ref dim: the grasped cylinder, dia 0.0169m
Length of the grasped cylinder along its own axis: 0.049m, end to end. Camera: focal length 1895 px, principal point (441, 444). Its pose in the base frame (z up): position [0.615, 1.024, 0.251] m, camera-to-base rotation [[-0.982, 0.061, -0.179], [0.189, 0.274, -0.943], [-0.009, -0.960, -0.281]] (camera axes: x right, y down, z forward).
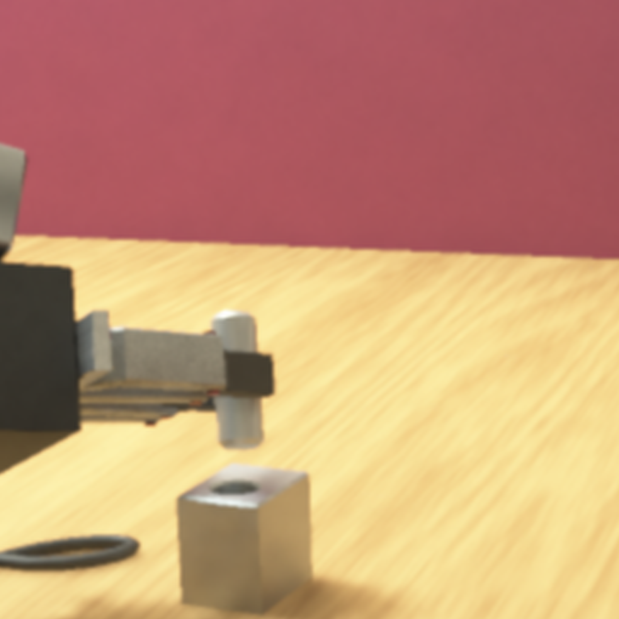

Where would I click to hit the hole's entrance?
(234, 487)
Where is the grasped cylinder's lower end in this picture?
(241, 447)
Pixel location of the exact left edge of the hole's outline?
(211, 488)
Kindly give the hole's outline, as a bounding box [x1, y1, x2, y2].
[211, 480, 258, 494]
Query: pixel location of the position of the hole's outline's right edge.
(258, 486)
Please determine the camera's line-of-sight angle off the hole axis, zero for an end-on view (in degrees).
73 degrees
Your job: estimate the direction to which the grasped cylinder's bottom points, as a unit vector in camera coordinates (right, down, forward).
[0.08, 0.98, -0.16]
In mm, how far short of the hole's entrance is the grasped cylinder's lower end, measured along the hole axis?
14.7 mm
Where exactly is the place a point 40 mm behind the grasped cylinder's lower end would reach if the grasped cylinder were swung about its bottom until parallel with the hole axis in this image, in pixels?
(237, 340)
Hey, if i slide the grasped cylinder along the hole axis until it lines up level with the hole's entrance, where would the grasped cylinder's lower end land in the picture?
(243, 485)
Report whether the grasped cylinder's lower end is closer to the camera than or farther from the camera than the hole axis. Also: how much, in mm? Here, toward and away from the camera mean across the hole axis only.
Hard to tell from this view: probably between 7.0 mm closer and 6.0 mm farther. A closer look or another angle would help.
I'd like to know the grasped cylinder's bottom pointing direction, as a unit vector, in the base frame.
[0.01, 0.44, -0.90]
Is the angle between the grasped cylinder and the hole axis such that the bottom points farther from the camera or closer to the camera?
closer
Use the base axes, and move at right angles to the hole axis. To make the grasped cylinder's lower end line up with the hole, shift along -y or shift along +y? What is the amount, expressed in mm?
Can't tell exactly from this view: probably between 0.0 mm and 12.0 mm +y. I'd look again from closer, or from another side.
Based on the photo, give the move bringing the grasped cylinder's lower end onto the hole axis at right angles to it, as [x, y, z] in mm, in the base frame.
[3.2, 1.5, 0.0]
